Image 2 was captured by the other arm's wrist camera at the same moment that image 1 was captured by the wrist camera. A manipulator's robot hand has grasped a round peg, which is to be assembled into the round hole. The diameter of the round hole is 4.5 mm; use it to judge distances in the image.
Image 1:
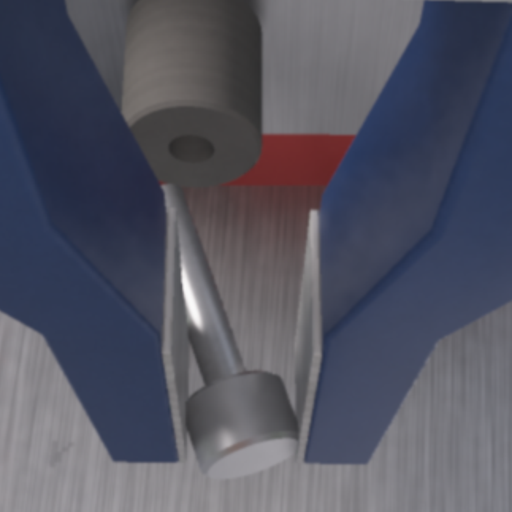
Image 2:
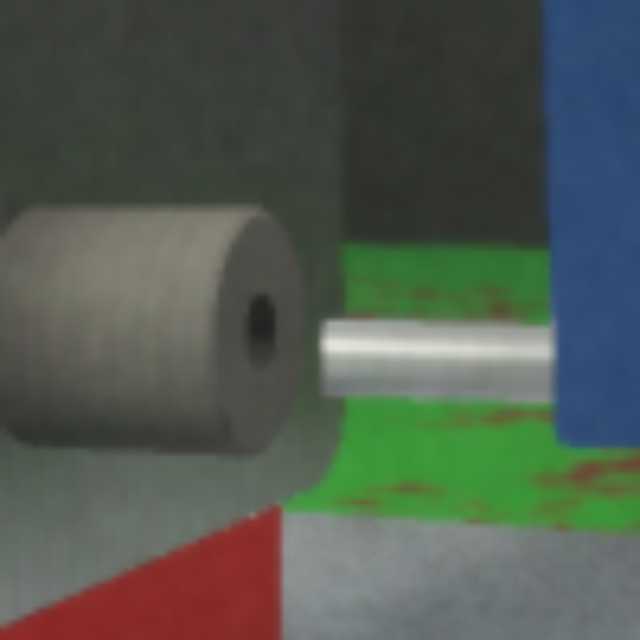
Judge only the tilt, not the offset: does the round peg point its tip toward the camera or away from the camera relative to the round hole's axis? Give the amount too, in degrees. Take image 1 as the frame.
Toward, 1°

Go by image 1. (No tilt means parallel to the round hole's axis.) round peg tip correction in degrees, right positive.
19

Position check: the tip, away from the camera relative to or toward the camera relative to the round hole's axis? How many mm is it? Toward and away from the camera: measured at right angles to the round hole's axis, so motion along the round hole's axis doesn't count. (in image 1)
Away, 1.2 mm

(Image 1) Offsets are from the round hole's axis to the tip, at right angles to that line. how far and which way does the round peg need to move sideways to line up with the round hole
2.6 mm right

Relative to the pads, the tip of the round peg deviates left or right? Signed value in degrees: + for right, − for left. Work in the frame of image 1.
-19
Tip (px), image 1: [163, 196]
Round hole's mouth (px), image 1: [191, 149]
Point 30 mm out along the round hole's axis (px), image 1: [183, 433]
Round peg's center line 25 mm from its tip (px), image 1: [242, 426]
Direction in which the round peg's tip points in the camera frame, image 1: [-0.32, -0.91, 0.26]
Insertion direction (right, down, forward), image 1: [-0.01, -0.95, 0.32]
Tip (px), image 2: [324, 356]
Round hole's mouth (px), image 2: [261, 332]
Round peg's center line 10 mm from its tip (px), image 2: [509, 363]
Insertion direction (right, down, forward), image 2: [-0.92, 0.01, 0.39]
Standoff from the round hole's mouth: 4.9 mm
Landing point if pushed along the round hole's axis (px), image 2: [242, 354]
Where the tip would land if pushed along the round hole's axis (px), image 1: [164, 154]
